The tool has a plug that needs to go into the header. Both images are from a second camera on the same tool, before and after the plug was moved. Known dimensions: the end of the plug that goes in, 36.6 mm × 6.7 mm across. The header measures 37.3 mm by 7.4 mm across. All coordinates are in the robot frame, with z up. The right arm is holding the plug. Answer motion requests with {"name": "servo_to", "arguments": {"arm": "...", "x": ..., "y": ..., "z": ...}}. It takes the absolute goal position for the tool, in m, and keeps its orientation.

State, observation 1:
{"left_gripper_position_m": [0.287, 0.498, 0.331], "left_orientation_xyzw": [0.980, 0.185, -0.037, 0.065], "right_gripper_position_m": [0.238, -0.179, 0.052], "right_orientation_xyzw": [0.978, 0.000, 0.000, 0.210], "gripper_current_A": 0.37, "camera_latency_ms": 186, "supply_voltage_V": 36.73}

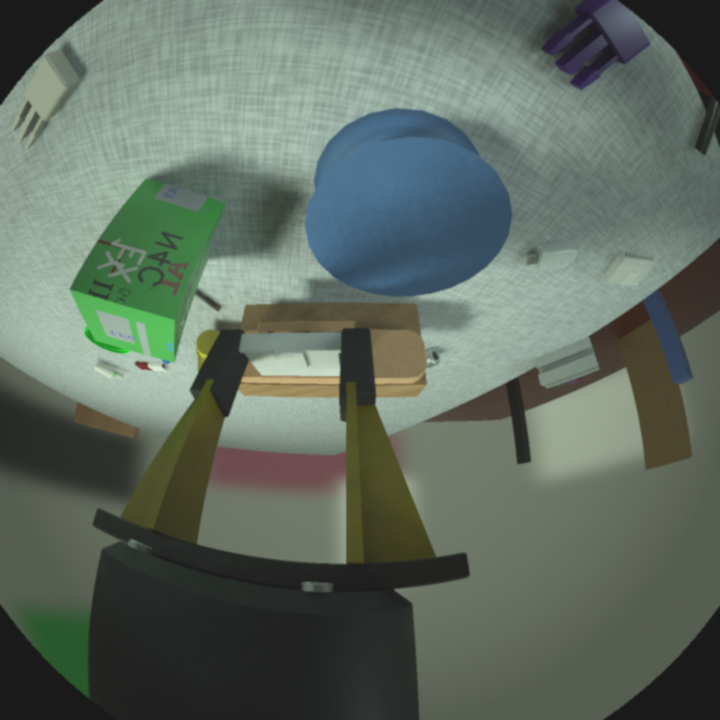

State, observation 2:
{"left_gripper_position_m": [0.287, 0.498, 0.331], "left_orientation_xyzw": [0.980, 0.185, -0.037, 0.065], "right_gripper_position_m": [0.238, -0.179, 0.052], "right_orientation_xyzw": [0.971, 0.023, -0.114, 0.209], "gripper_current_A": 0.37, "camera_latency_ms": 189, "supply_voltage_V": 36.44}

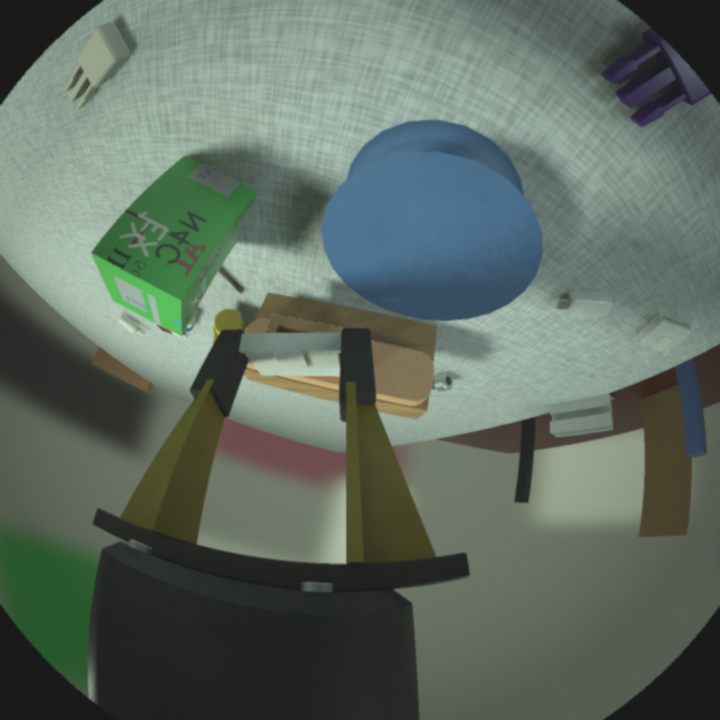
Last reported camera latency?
189 ms
